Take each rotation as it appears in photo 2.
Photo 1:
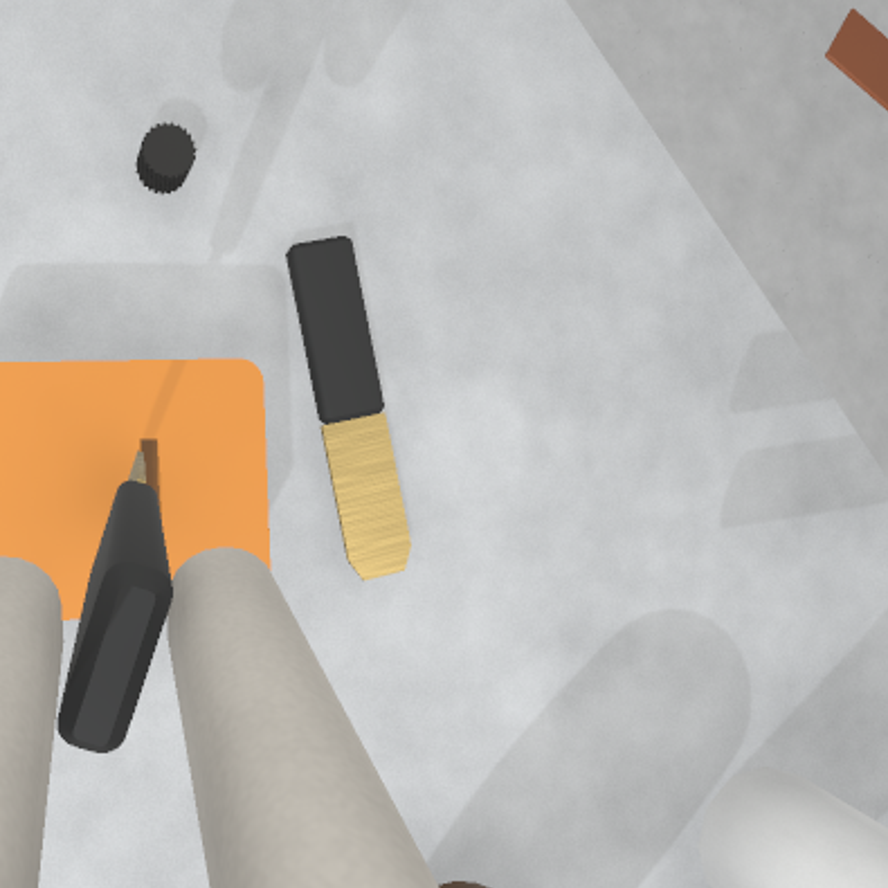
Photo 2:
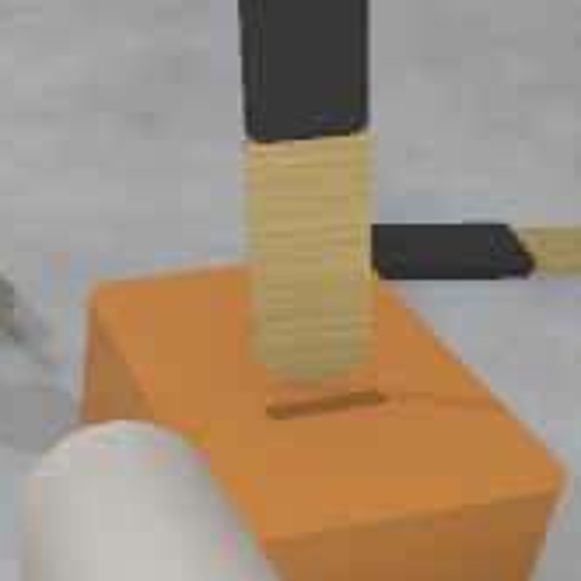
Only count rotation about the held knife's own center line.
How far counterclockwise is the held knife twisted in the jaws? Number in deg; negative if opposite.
-19

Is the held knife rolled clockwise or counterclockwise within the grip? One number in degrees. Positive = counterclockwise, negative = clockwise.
-19

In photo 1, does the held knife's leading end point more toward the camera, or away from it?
Away
